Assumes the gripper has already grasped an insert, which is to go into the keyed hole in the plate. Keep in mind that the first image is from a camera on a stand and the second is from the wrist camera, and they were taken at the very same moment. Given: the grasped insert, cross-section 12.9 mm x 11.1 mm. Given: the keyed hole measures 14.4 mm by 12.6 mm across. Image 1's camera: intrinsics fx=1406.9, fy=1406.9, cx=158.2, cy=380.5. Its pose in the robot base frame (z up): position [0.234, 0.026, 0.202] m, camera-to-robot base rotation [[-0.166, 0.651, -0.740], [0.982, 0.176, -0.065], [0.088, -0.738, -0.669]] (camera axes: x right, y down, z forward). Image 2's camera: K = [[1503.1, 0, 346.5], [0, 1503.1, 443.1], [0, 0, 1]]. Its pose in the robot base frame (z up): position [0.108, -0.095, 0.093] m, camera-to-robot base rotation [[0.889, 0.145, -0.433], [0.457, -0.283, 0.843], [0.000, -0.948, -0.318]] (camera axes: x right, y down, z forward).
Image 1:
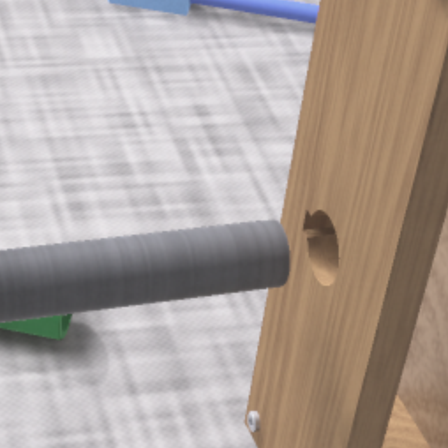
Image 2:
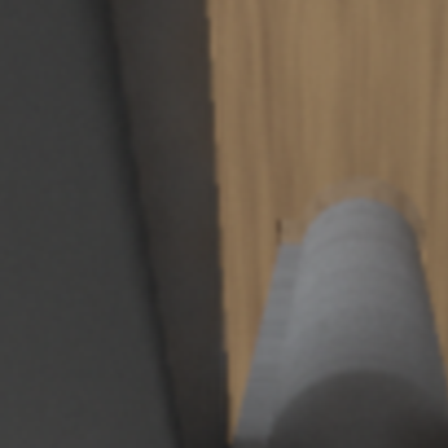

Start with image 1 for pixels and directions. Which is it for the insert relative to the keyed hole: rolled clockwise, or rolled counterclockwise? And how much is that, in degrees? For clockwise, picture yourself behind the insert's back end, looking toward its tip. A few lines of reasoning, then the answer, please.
Across its tip, its midline runs from x=272, y=279 to x=282, y=226
Matched to the keyed hole, that would run from x=272, y=279 to x=282, y=226
So it's rolled about 0°
Answer: 0°
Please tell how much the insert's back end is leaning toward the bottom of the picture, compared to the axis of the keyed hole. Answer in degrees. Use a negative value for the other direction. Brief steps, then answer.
Tip at x=277, y=253
30 mm back along its center line: x=100, y=274
If it were straight, that would be at x=101, y=275
The difference has a component of 0.7 px toward the top of the picture
At about 6.36 px/mm, that's 0.7 / 6.36 = 0.1 mm
Its back end leans asin(0.1 / 30) = 0° that way
Answer: 0
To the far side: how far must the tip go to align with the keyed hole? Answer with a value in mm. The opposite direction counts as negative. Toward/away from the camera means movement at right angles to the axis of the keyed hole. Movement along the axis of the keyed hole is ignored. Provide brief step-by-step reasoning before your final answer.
Tip at x=277, y=253, keyed hole at x=322, y=248
Gap along the axis ≈ 8.1 mm
Pushed straight in, it lands at x=322, y=247
Its miss has a component of 0.3 px to the far side
Scale that way ≈ 2.44 px/mm
Offset = 0.3 / 2.44 = 0.1 mm
Answer: -0.1
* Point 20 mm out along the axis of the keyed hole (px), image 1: x=209, y=262
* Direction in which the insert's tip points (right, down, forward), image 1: [0.95, -0.14, 0.28]
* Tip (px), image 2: x=360, y=258
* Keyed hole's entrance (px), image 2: x=361, y=241
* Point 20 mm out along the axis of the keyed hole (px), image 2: x=363, y=286
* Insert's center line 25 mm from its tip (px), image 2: x=361, y=324
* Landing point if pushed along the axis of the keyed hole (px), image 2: x=359, y=241
